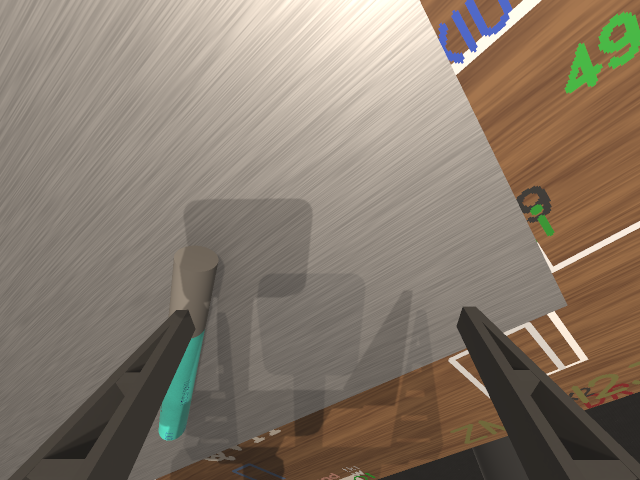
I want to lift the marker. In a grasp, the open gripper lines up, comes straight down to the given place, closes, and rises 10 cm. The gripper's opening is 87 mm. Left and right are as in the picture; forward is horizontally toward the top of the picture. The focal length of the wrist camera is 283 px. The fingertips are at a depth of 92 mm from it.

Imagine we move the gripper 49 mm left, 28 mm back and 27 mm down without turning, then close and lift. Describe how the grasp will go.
It's held firmly, and lifts cleanly.
